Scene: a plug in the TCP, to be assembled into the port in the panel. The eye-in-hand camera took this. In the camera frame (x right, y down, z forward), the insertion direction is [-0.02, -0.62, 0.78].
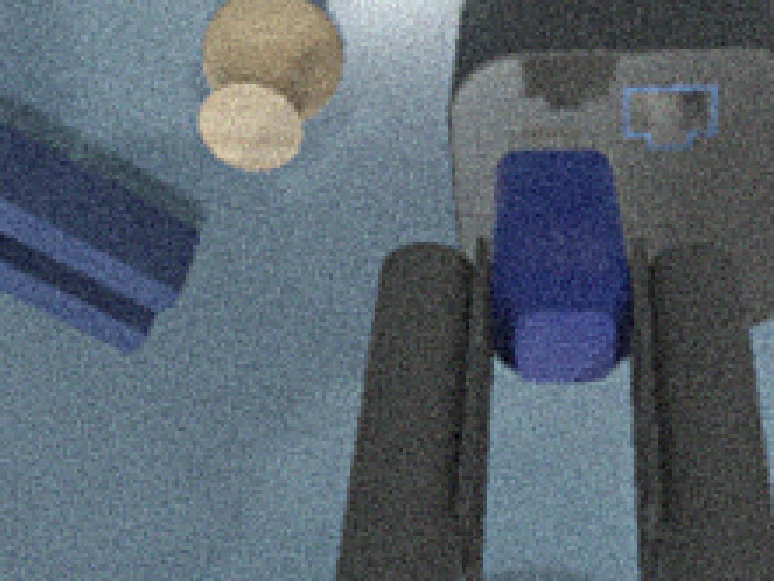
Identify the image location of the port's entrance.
(670, 111)

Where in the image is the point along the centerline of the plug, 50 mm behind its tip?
(563, 325)

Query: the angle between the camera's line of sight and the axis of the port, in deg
31°

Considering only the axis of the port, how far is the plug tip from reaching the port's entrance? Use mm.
10.7 mm

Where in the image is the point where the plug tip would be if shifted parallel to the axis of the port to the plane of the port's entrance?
(551, 109)

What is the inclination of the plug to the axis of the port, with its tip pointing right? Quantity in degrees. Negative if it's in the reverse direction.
-2

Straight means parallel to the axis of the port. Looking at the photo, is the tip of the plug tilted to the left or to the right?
To the left.

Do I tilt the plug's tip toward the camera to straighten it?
Yes.

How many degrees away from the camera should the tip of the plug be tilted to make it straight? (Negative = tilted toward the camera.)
-11°

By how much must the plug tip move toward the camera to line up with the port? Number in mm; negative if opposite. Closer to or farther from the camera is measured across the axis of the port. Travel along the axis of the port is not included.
-1.8
